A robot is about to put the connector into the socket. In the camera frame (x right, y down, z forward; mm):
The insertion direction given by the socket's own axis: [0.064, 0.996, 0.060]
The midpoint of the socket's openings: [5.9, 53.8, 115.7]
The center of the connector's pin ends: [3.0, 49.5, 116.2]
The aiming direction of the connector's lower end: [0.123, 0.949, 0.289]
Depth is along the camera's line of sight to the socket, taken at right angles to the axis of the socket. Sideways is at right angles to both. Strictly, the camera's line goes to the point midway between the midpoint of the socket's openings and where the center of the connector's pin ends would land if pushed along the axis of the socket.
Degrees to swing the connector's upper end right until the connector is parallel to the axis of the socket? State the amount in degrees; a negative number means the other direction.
3
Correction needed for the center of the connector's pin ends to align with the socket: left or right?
right
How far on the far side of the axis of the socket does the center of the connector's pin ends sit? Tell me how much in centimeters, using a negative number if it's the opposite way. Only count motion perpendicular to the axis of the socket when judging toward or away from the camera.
0.07
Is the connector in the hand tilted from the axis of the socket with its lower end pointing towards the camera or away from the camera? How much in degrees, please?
13° away
